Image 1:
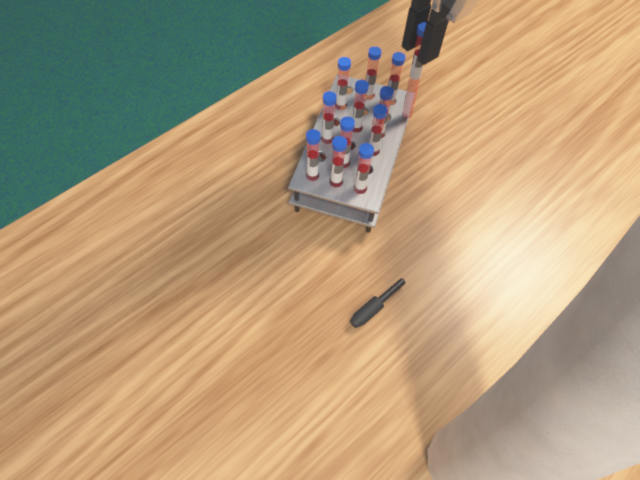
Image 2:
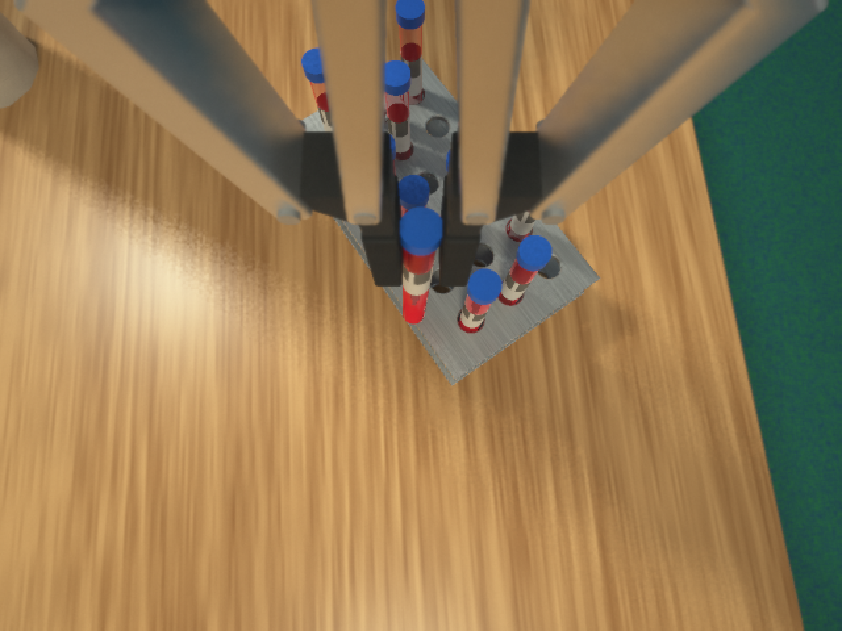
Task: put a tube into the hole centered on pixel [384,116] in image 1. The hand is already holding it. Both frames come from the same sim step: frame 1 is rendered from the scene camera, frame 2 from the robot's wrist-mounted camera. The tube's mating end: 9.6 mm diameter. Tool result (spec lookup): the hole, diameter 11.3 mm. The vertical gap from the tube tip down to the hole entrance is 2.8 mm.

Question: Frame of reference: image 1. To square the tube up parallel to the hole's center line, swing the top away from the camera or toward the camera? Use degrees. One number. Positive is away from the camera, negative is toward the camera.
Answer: -1
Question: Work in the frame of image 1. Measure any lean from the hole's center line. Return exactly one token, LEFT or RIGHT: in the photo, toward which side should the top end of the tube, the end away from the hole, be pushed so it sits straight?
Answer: RIGHT
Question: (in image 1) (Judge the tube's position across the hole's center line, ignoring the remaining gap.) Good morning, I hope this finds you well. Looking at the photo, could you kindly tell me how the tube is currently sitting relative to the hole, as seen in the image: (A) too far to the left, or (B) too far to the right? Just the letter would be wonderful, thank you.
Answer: B
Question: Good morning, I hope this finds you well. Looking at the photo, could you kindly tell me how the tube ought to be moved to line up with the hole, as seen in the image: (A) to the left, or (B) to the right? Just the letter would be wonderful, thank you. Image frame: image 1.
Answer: A
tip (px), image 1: (406, 115)
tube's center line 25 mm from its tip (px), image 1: (411, 95)
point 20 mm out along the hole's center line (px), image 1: (387, 101)
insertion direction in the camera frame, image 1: [-0.03, 0.48, 0.87]
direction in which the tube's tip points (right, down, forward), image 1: [0.00, 0.51, 0.86]
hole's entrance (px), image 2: (442, 280)
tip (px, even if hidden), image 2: (413, 313)
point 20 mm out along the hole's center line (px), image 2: (444, 266)
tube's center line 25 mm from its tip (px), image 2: (414, 298)
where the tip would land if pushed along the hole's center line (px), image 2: (413, 315)
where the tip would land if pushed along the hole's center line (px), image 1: (406, 117)
